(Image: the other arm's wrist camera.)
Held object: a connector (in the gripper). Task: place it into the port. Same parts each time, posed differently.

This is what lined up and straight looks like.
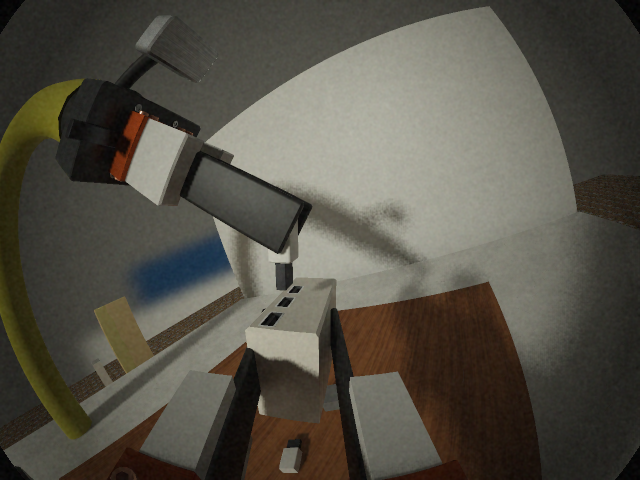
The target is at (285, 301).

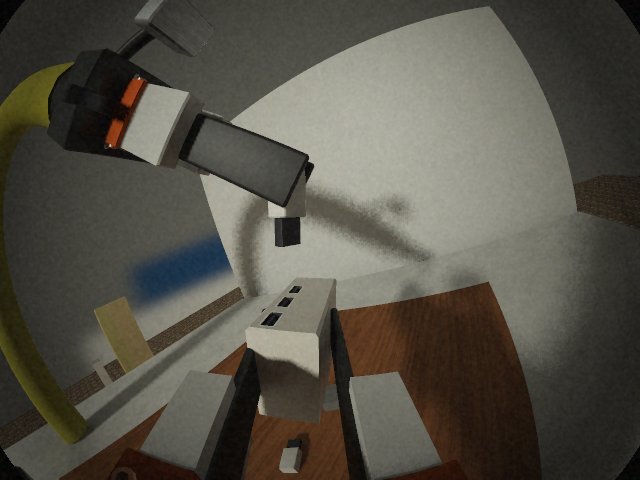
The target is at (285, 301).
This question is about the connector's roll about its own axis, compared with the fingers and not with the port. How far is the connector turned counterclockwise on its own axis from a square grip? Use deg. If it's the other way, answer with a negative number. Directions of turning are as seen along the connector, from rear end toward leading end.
-30
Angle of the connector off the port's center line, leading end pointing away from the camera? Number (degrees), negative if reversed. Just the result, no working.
0
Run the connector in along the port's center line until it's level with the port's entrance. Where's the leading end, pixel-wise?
(290, 302)

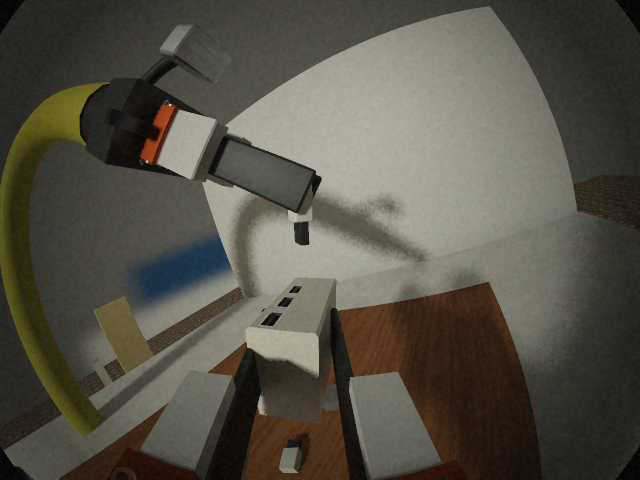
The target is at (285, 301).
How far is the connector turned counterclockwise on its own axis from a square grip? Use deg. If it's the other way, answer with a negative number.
30
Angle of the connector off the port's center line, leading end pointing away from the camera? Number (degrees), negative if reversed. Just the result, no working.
3
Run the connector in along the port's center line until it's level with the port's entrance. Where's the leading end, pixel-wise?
(302, 286)

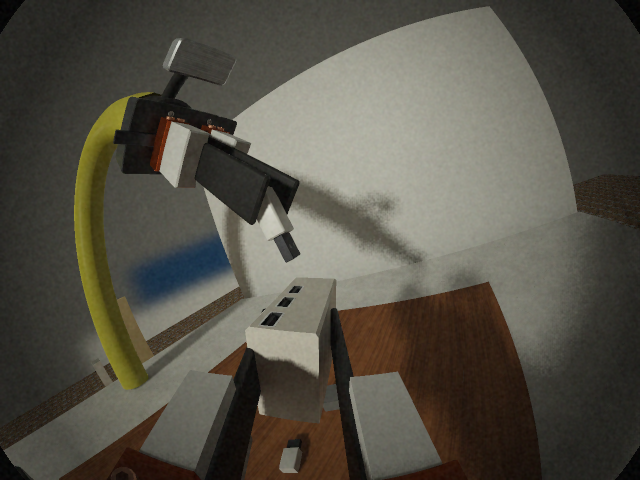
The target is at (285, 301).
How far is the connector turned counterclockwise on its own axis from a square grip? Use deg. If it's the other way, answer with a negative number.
20
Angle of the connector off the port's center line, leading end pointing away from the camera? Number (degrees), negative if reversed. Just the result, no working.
-8
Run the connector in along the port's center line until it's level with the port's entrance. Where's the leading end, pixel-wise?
(294, 297)

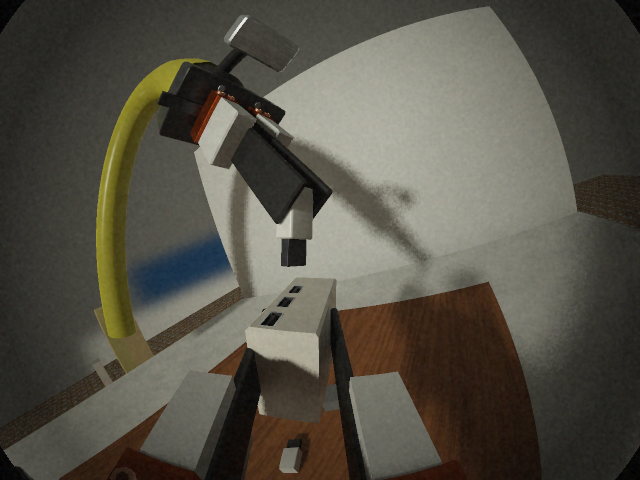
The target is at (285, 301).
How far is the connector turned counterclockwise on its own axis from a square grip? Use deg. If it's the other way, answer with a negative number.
-1
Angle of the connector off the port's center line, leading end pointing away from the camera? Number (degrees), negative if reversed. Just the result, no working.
-7
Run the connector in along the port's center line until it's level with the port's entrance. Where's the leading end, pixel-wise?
(294, 300)

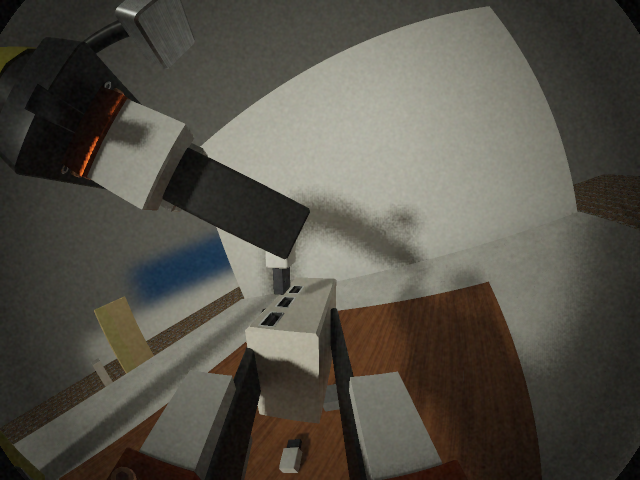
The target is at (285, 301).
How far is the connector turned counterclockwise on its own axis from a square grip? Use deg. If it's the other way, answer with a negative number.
-23
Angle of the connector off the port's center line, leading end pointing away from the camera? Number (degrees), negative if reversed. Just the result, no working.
0
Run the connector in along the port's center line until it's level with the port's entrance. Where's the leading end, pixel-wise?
(283, 300)

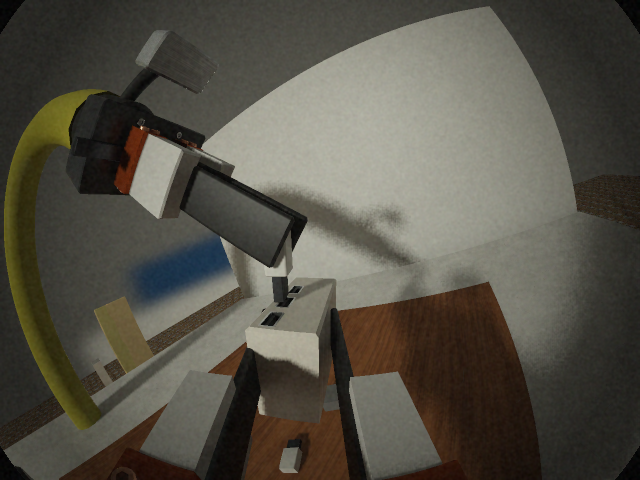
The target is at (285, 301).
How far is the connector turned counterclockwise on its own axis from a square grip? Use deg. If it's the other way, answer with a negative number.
9
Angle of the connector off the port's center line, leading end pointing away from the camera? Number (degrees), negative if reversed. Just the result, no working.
1
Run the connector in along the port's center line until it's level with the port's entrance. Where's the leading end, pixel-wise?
(281, 300)

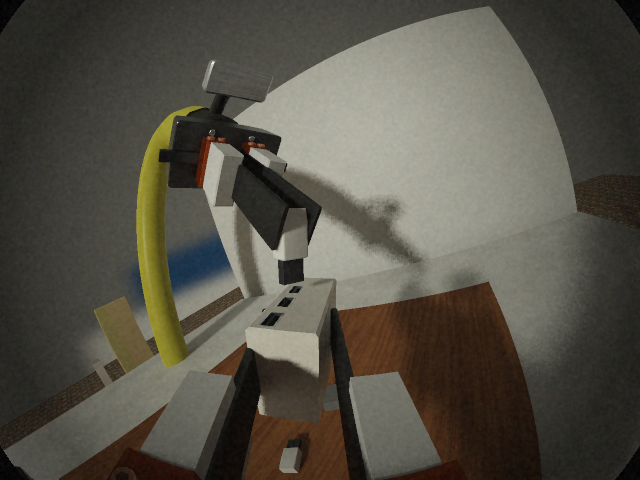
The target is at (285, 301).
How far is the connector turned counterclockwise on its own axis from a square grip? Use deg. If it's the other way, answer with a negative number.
0
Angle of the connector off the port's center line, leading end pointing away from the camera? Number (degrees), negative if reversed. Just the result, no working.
0
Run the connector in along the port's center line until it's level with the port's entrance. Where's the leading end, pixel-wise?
(292, 295)
